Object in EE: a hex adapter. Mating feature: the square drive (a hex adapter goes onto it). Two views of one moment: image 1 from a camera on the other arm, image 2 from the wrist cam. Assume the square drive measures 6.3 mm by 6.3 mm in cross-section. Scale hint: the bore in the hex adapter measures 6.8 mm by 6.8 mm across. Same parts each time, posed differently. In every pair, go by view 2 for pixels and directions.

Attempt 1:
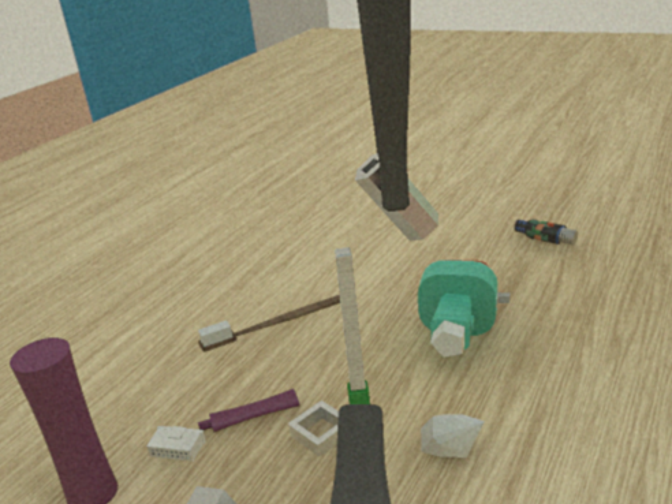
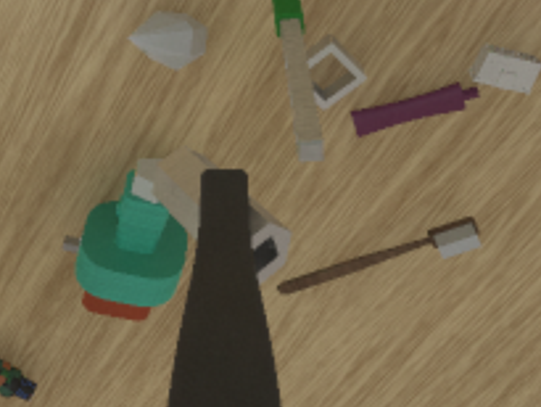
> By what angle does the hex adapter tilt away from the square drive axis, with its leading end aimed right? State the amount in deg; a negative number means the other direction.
-34
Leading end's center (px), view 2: [177, 173]
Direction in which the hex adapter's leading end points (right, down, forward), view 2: [-0.56, -0.34, 0.76]

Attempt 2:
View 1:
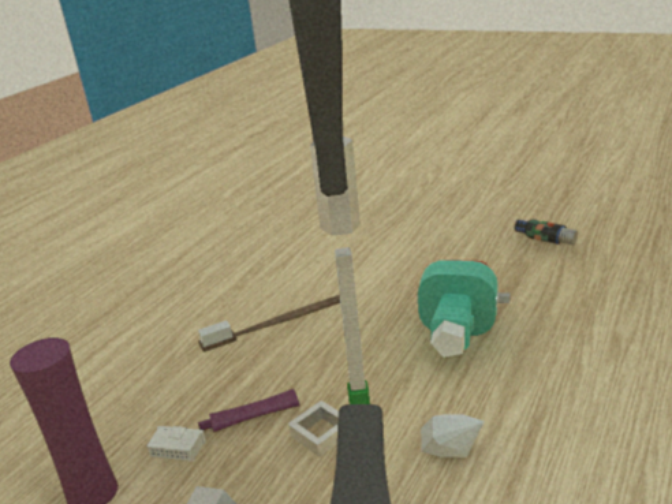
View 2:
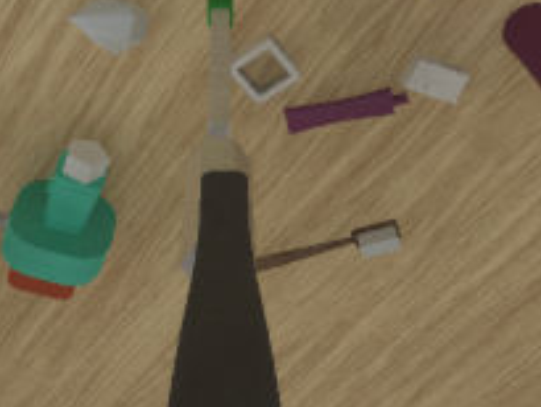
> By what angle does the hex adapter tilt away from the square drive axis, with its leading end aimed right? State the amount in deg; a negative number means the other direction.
0
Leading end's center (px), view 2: [218, 159]
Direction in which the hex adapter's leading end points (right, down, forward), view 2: [0.00, -0.46, 0.89]

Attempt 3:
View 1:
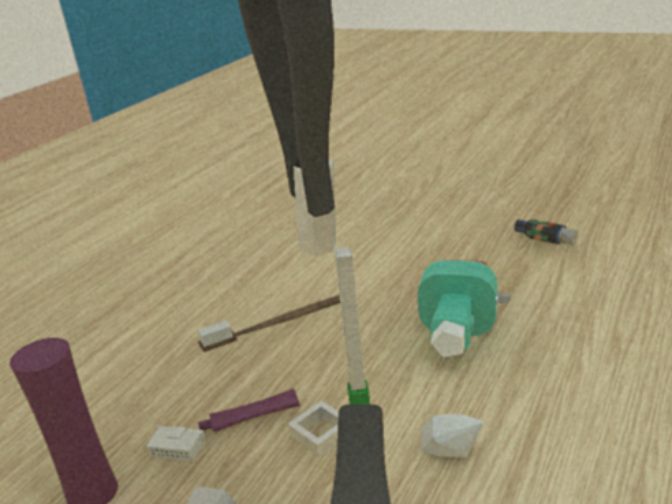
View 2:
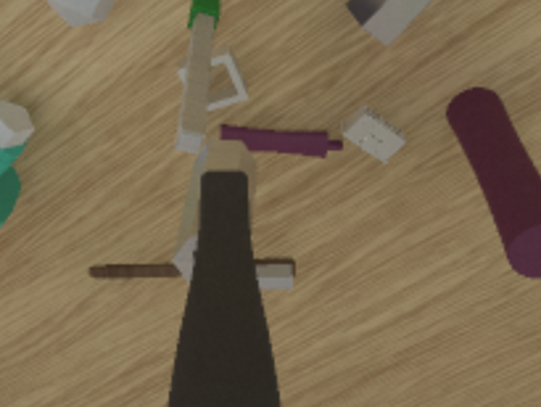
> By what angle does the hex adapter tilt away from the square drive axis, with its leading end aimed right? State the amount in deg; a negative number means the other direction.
4
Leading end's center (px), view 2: [226, 162]
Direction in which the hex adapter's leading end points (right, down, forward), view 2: [0.10, -0.43, 0.90]

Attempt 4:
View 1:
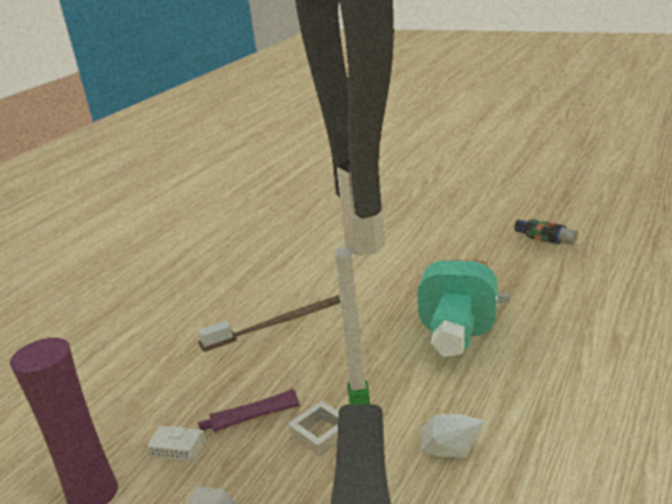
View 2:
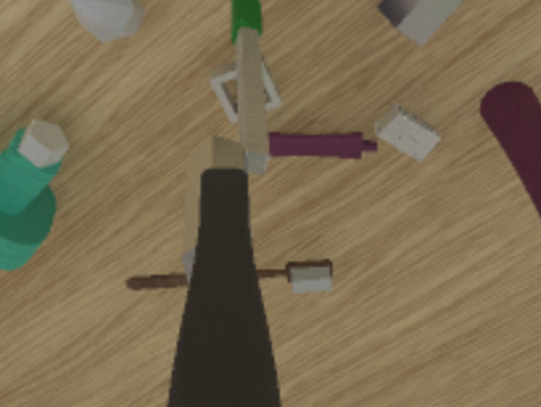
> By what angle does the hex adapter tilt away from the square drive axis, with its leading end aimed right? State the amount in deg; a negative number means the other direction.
0
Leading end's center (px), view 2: [218, 159]
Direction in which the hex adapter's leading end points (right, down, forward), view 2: [0.00, -0.46, 0.89]
